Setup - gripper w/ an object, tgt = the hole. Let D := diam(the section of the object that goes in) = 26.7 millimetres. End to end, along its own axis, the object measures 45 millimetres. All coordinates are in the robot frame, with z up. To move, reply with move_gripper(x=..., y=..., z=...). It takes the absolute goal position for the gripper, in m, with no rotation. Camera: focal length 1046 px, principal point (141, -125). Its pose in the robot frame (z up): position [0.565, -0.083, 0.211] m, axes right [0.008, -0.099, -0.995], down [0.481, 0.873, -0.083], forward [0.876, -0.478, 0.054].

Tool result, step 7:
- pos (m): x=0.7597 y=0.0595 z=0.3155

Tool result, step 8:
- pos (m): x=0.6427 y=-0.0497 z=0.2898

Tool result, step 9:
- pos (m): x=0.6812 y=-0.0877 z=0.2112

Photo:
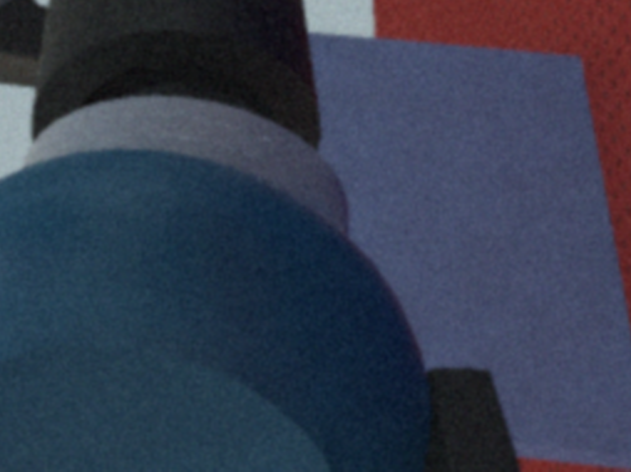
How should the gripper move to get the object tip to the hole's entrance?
move_gripper(x=0.6852, y=-0.0925, z=0.2131)

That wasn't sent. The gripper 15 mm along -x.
move_gripper(x=0.6662, y=-0.0877, z=0.2112)

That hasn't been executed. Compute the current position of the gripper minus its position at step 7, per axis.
x=-0.0785 y=-0.1472 z=-0.1043
